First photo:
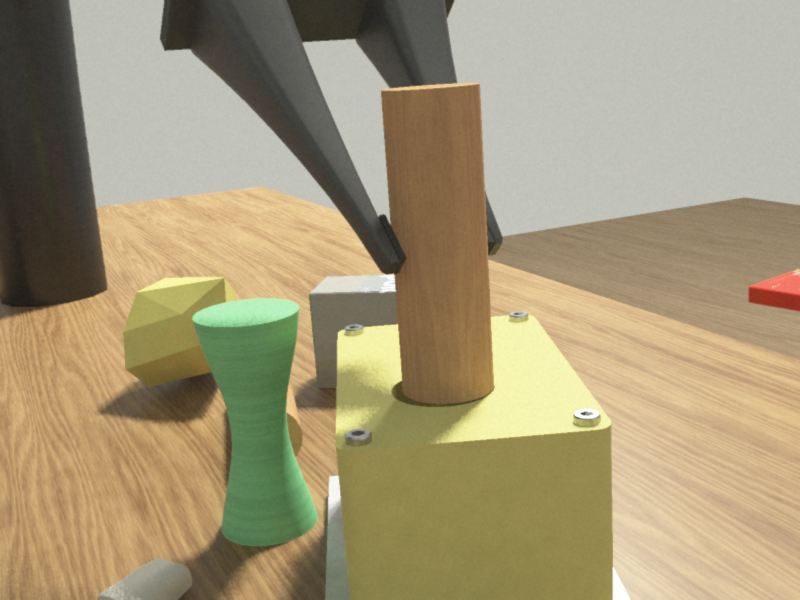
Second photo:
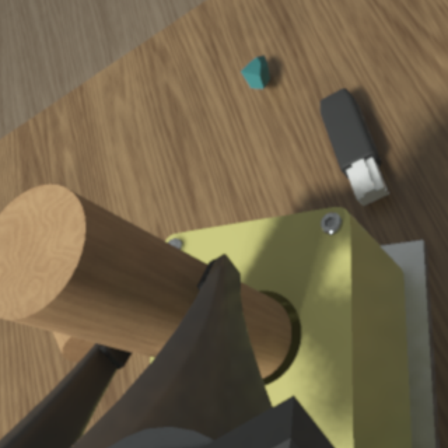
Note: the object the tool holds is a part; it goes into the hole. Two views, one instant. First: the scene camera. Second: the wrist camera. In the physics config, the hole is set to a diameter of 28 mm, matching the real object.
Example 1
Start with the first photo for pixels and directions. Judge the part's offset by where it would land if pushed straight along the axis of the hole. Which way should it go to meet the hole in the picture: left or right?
Left

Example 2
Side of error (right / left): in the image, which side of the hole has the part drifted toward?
Right

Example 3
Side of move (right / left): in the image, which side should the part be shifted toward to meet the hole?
Left
